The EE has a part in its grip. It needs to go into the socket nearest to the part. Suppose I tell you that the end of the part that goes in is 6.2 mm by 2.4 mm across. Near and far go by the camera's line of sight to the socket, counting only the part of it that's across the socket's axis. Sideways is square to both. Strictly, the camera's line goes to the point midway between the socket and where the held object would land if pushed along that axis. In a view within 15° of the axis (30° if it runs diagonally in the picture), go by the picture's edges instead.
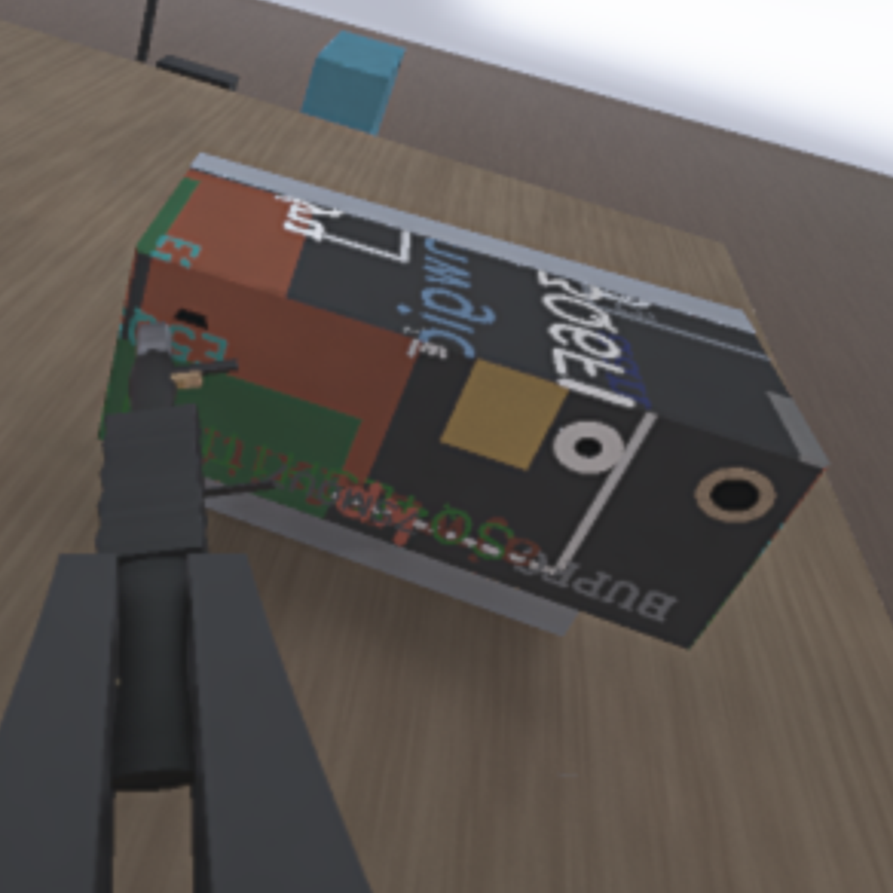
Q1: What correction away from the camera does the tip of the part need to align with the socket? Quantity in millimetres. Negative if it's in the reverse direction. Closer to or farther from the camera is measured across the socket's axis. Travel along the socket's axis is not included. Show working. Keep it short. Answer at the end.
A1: Leading end at (152, 328), socket at (191, 318)
Gap along the axis ≈ 3.3 mm
Pushed straight in, it lands at (158, 319)
Its miss has a component of 16.6 px further from the camera
Scale that way ≈ 4.68 px/mm
Offset = 16.6 / 4.68 = 3.5 mm
Final answer: -3.5
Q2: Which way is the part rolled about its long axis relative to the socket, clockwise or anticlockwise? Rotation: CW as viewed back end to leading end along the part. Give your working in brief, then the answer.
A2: Across its leading end, its midline runs from (135, 330) to (170, 326)
Matched to the socket, that would run from (135, 325) to (169, 331)
So it's rolled about 20° anticlockwise
Final answer: anticlockwise
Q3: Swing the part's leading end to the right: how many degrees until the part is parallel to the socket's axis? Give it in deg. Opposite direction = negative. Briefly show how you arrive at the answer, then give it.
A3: Leading end at (152, 328)
50 mm back along its center line: (152, 556)
If it were straight, that would be at (39, 531)
The difference has a component of 112.0 px to the right
At about 8.01 px/mm, that's 112.0 / 8.01 = 14.0 mm
Its back end leans asin(14.0 / 50) = 16° that way, so its leading end points to the left
Final answer: 16
